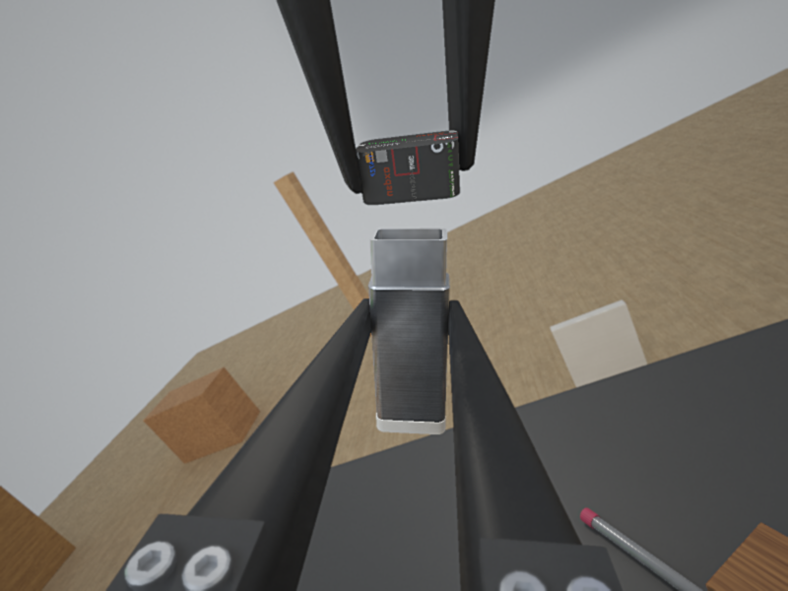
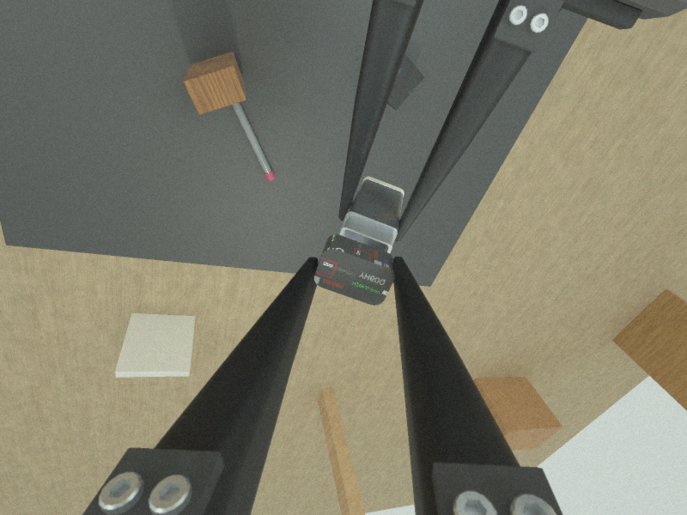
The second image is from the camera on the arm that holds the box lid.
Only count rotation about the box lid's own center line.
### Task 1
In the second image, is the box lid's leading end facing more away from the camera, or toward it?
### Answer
away
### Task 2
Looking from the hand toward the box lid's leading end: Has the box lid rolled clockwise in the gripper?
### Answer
yes
